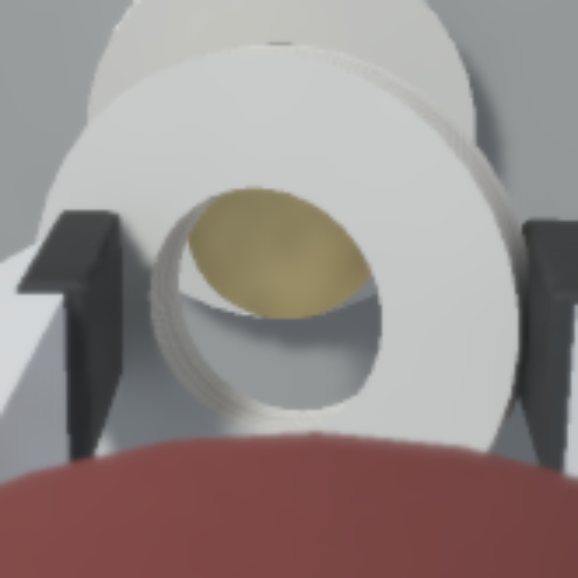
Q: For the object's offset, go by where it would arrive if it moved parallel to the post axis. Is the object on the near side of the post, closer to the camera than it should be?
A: No

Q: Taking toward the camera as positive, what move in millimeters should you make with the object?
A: 4.3 mm

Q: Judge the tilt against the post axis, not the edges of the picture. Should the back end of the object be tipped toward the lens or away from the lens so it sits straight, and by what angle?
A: Away from the lens, 7°

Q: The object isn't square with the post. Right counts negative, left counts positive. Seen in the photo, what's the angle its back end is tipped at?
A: 22°

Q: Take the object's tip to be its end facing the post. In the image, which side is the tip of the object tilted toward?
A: Right
